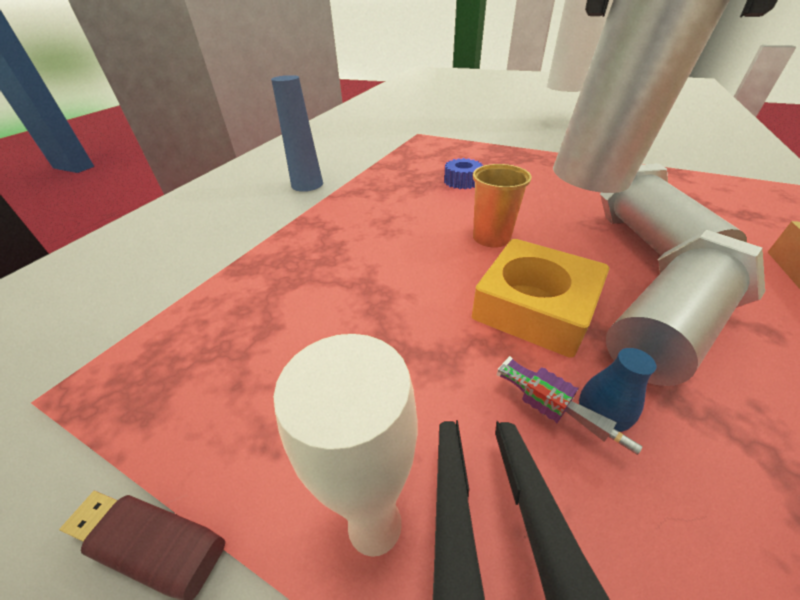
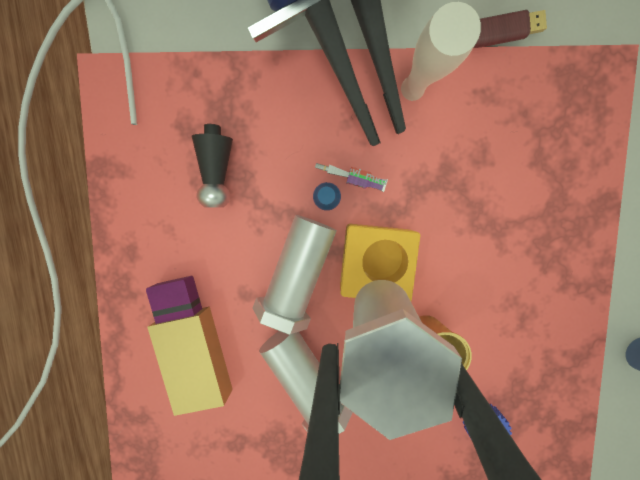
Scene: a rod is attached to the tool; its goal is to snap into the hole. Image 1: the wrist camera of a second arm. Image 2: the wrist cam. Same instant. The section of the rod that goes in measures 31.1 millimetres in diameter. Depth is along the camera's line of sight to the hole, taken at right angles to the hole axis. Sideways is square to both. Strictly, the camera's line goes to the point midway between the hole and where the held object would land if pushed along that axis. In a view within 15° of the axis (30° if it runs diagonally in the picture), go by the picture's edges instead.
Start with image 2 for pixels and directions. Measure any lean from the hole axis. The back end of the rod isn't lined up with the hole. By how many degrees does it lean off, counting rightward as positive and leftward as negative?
-5°
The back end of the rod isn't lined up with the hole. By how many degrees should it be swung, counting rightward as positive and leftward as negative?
+5°
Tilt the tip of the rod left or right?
Left
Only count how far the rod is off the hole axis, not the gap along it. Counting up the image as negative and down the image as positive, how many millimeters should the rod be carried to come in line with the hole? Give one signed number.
-17.0 mm
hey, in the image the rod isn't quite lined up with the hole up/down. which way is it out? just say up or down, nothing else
down
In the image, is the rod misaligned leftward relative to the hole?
Yes
